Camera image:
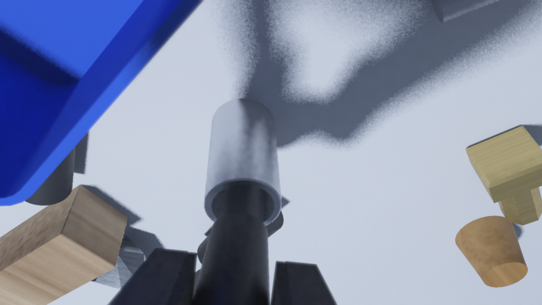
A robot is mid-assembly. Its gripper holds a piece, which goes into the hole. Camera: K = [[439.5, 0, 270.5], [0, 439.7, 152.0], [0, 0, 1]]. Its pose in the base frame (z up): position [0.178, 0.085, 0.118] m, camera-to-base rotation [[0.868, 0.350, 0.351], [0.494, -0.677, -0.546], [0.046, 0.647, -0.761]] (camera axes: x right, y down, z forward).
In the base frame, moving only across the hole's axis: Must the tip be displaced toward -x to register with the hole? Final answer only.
No

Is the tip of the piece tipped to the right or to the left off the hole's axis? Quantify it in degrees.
Right, 4°

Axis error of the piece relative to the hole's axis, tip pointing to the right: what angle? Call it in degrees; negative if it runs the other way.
+4

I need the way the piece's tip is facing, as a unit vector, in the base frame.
[0.10, -0.02, -1.00]

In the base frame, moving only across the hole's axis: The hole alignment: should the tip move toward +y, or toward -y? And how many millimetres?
0 mm

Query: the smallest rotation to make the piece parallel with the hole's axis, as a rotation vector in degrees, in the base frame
[1, 6, 0]

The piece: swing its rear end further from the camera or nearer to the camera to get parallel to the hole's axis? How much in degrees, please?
Further, 4°

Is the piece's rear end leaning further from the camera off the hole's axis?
No

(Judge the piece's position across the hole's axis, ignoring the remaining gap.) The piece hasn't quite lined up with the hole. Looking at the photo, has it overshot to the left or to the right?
It has overshot to the left.
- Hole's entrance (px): [243, 207]
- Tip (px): [239, 233]
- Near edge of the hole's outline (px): [243, 184]
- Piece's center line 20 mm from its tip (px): [231, 302]
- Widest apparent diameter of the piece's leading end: 57 px
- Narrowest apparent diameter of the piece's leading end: 39 px
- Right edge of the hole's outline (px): [274, 207]
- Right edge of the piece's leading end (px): [267, 234]
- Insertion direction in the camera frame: [-0.05, -0.65, 0.76]
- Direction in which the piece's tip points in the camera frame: [0.03, -0.60, 0.80]
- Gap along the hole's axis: 9 mm
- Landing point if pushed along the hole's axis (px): [239, 206]
